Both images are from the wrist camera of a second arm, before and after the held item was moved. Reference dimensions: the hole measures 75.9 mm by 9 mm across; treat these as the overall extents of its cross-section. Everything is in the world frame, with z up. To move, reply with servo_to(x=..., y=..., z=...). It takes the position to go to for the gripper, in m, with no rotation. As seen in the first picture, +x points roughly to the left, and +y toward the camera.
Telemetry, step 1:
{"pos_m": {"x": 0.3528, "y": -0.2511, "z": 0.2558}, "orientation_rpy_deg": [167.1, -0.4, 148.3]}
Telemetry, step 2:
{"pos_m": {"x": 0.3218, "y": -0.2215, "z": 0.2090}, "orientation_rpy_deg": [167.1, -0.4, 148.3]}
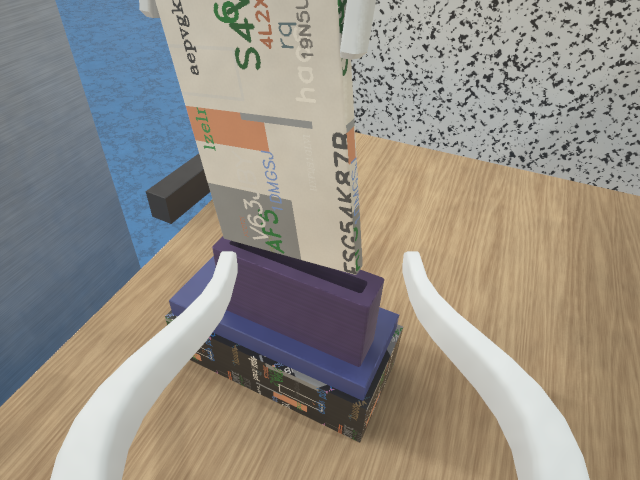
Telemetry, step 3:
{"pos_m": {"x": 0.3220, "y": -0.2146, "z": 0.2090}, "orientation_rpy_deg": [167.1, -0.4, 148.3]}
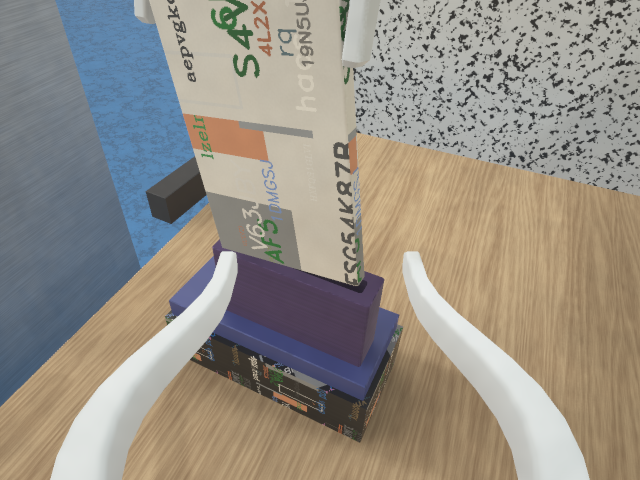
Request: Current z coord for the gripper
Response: 0.2090 m
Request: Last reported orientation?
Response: [167.1, -0.4, 148.3]
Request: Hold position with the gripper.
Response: servo_to(x=0.3220, y=-0.2146, z=0.2090)
